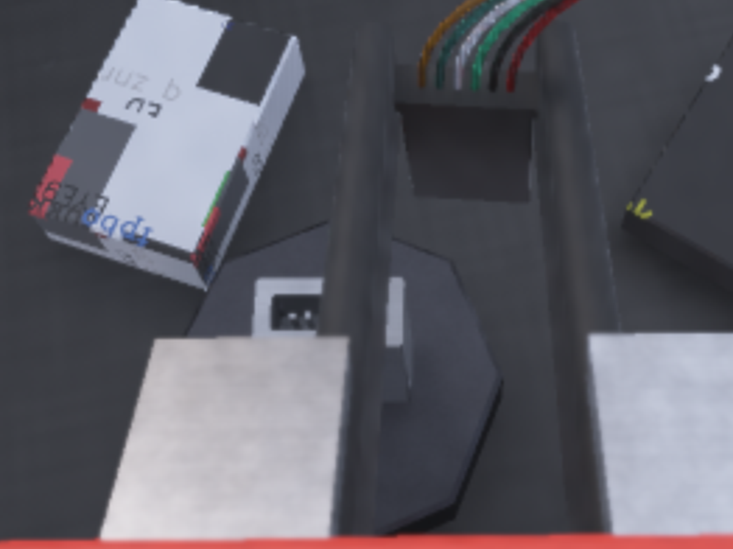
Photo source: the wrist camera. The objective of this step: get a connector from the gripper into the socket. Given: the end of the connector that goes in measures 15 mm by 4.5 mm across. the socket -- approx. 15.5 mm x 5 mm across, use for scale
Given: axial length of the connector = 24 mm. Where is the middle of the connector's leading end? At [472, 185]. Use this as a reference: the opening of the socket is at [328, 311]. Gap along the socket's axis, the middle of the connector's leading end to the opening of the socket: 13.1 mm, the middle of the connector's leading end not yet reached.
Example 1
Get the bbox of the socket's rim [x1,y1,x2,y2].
[268, 292, 387, 331]
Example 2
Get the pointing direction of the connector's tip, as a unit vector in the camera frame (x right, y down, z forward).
[0.04, 0.55, 0.84]
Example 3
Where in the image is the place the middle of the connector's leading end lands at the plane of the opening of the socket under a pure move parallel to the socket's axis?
[472, 222]
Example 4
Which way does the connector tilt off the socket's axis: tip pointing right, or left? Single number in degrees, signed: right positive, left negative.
1.0
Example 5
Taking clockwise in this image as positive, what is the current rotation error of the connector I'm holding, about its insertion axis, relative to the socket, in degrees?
+5.2°
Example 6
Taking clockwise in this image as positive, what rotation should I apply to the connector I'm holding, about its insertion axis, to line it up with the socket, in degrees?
-5.2°
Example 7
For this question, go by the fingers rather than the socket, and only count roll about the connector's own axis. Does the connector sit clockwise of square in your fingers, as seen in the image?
Yes
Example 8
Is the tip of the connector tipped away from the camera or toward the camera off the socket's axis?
toward
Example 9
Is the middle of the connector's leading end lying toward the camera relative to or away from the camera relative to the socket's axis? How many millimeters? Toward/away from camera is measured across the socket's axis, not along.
9 mm away
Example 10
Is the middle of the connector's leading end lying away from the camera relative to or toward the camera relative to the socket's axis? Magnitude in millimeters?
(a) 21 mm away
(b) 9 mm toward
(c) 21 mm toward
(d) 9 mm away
d
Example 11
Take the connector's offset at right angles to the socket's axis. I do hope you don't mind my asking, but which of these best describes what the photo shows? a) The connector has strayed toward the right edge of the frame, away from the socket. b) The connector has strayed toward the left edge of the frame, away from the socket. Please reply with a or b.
a
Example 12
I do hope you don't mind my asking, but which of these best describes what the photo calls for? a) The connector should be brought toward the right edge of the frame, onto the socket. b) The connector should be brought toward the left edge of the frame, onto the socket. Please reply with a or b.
b
